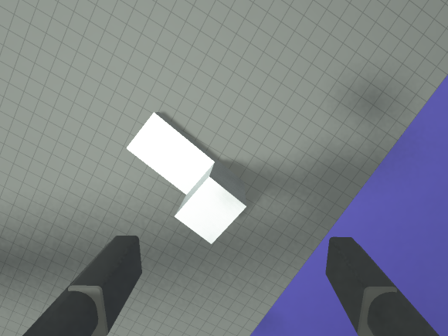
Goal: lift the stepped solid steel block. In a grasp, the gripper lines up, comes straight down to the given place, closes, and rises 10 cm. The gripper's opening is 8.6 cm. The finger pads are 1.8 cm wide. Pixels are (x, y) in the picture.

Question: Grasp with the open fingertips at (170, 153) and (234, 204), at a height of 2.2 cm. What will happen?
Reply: It's held firmly, and lifts cleanly.
